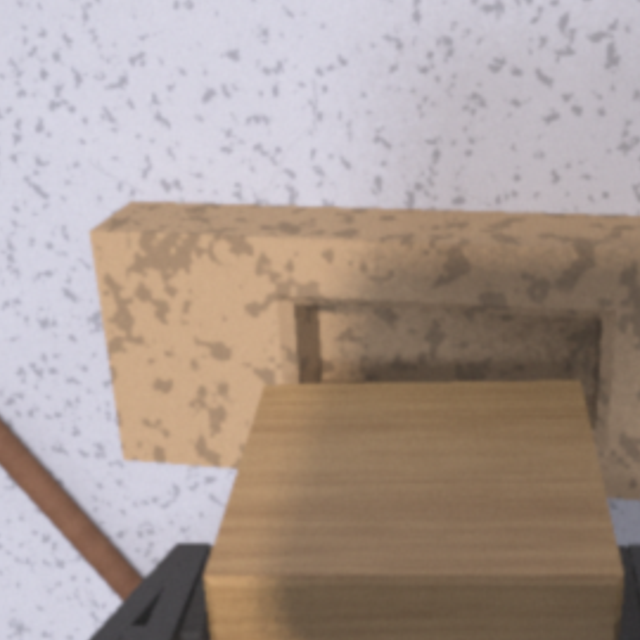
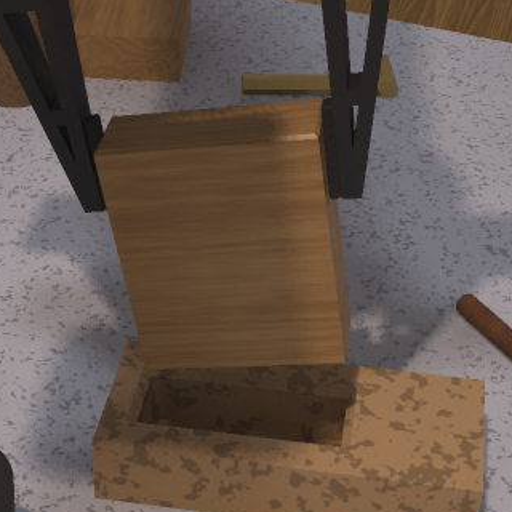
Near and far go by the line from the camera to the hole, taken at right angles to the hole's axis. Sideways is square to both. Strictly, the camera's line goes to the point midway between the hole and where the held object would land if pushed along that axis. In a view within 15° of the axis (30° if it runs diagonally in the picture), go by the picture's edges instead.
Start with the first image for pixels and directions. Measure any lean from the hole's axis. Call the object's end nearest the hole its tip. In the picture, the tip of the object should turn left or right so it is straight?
right
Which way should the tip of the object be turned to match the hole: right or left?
Right
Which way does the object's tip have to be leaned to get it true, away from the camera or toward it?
Toward
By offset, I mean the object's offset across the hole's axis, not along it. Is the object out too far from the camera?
Yes
